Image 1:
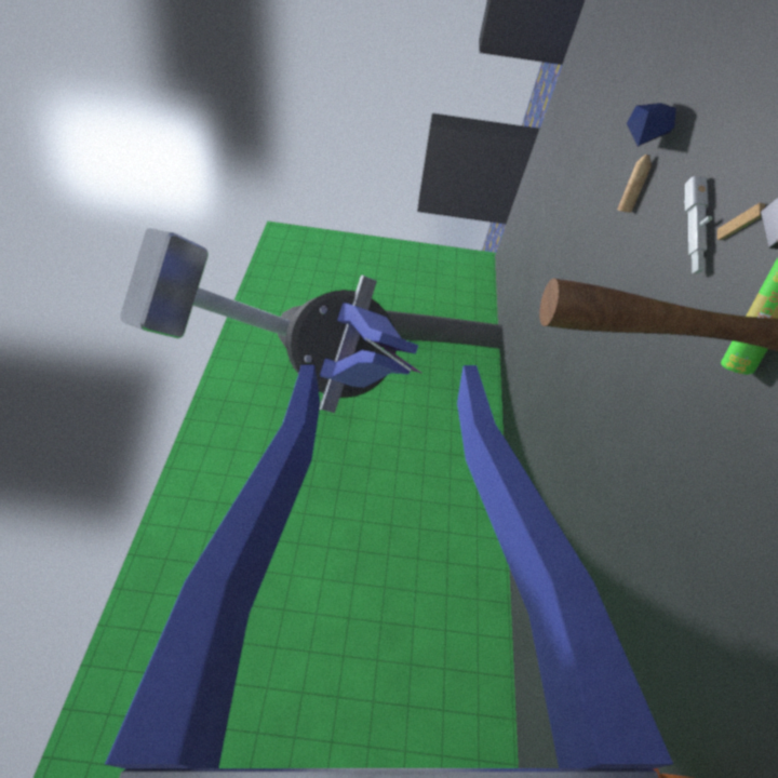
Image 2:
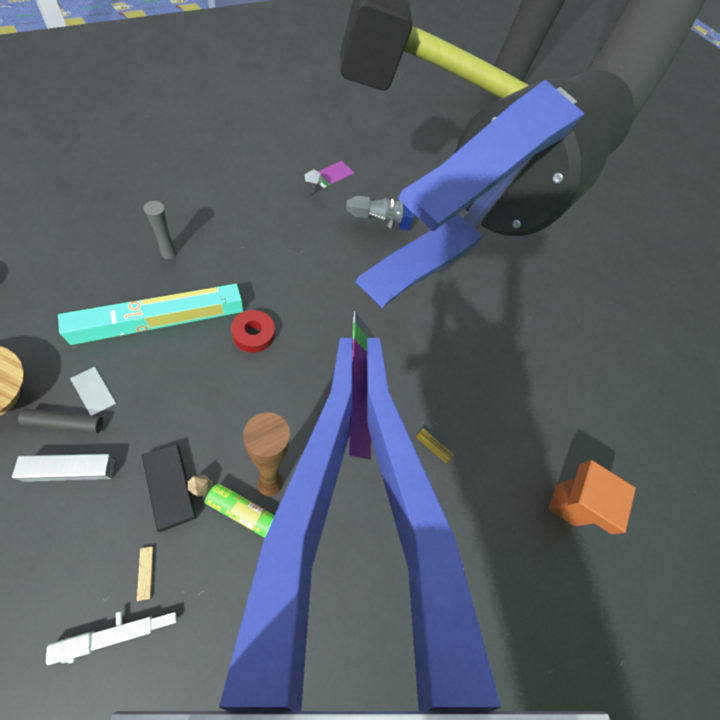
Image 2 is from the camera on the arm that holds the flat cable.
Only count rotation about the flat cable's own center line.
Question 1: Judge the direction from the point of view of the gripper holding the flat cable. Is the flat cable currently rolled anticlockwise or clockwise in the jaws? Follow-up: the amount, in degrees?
Anticlockwise, 18°

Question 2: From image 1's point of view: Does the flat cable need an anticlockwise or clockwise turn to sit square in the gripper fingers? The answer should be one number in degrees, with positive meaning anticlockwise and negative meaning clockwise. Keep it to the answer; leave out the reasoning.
+18
